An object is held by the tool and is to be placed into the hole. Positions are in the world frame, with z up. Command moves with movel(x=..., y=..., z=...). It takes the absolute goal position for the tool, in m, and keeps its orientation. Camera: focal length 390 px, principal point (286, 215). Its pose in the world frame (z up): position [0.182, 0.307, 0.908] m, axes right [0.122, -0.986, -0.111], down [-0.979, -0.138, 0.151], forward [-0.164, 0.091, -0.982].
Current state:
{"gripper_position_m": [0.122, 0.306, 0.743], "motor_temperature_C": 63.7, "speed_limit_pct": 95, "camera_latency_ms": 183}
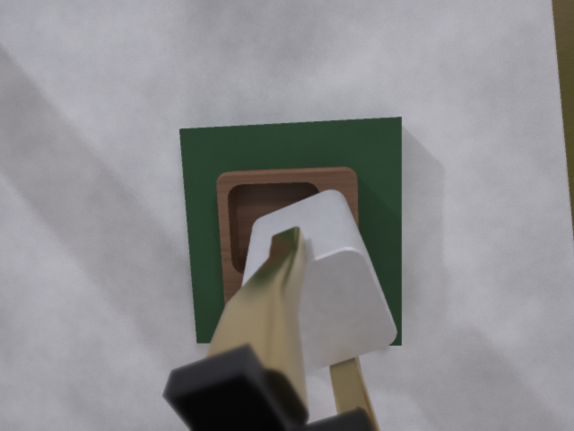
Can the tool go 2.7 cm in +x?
movel(x=0.149, y=0.306, z=0.743)
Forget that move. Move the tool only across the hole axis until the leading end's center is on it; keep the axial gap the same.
movel(x=0.125, y=0.328, z=0.743)
